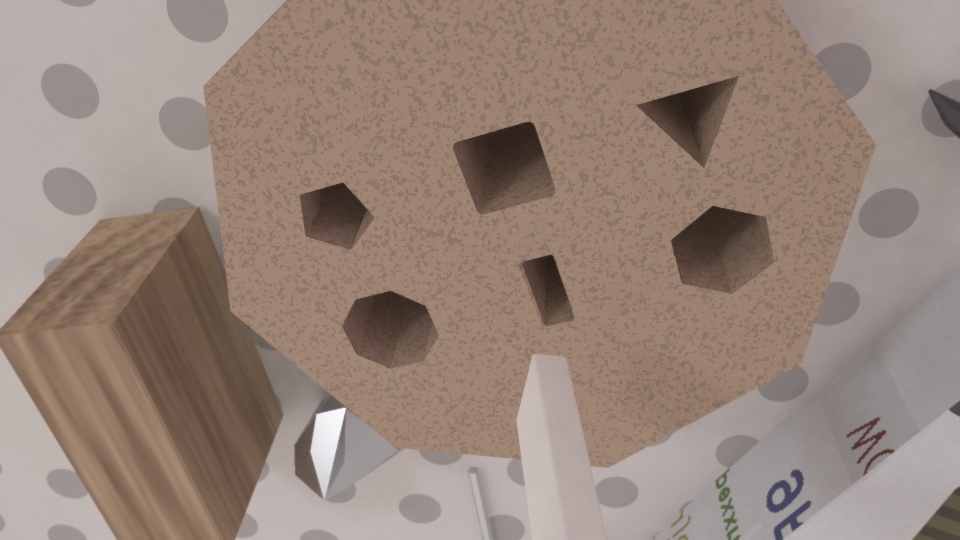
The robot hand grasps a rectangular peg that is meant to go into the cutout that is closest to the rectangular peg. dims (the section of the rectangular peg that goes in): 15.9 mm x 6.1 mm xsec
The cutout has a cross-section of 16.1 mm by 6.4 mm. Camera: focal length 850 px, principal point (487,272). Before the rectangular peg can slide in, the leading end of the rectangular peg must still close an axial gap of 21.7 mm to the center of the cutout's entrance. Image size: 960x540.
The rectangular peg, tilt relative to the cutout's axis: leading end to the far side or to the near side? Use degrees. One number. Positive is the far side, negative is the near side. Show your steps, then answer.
Leading end at (540,390)
30 mm back along its center line: (563,519)
If it were straight, that would be at (538,522)
The difference has a component of 2.1 px to the near side
At about 4.57 px/mm, that's 2.1 / 4.57 = 0.5 mm
Its tail end leans asin(0.5 / 30) = 1° that way, so its leading end points to the far side
So: 1

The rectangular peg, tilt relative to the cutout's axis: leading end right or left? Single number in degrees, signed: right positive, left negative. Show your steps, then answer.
Leading end at (540,390)
30 mm back along its center line: (563,519)
If it were straight, that would be at (538,522)
The difference has a component of 25.3 px right
At about 6.71 px/mm, that's 25.3 / 6.71 = 3.8 mm
Its tail end leans asin(3.8 / 30) = 7° that way, so its leading end points left
So: -7

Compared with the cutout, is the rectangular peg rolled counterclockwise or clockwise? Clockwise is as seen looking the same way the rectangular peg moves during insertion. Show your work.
Across its leading end, its midline runs from (524,388) to (557,392)
Matched to the cutout, that would run from (524,395) to (557,385)
So it's rolled about 28° clockwise
So: clockwise

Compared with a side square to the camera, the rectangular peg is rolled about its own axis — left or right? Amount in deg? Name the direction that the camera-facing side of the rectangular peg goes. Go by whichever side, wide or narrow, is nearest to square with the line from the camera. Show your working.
Across its leading end, its midline runs from (524,388) to (557,392)
Square to the camera, that would run from (524,393) to (557,387)
So it's rolled about 19° right
So: 19° right

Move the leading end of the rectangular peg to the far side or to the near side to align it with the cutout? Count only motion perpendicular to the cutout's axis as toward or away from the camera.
near side

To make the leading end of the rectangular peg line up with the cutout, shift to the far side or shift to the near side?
near side

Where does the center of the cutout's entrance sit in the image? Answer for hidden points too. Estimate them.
(548,292)

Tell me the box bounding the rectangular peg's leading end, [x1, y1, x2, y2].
[515, 353, 567, 425]

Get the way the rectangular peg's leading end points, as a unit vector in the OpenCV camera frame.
[-0.06, -0.53, 0.85]

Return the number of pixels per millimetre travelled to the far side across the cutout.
4.2

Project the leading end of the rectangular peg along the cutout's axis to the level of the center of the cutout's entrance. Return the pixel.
(542,319)

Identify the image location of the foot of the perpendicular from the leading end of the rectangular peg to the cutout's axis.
(548,362)

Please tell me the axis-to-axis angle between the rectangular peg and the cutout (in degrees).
7
